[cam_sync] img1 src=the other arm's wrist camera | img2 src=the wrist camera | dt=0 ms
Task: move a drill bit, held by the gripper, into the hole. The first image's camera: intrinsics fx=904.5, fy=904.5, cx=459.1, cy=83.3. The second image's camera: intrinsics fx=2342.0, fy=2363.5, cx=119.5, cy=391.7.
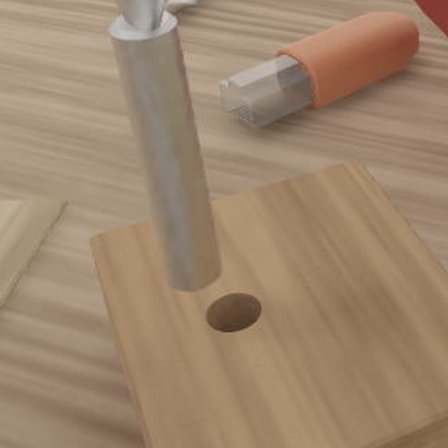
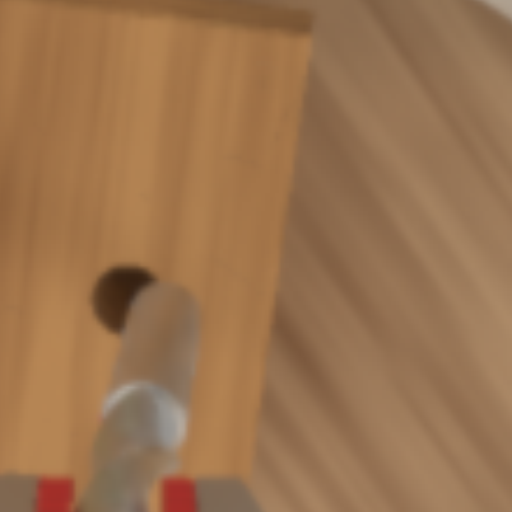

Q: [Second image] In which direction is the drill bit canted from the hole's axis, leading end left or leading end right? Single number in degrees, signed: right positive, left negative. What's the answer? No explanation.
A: -1

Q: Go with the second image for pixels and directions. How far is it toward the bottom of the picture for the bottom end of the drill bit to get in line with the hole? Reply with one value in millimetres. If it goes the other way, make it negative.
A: 0.6

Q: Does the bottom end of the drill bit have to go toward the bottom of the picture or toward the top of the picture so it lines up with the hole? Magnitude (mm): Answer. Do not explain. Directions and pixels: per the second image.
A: Down, 0.6 mm

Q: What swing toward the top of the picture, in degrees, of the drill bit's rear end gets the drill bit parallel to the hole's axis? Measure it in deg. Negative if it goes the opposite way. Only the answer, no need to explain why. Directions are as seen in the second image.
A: 1
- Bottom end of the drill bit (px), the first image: (195, 276)
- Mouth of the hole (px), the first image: (233, 312)
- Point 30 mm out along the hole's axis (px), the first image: (204, 115)
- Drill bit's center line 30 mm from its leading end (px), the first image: (149, 57)
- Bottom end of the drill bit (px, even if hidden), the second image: (166, 316)
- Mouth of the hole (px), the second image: (128, 300)
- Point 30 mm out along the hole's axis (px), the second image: (97, 380)
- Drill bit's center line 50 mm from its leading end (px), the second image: (128, 492)
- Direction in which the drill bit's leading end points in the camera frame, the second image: [0.07, -0.28, 0.96]
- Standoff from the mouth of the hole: 8.8 mm
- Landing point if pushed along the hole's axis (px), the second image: (172, 295)
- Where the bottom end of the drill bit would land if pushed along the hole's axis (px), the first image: (204, 329)

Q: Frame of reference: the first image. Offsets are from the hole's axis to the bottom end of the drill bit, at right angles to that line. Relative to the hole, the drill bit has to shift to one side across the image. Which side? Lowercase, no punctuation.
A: right

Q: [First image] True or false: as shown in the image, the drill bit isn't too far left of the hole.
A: False
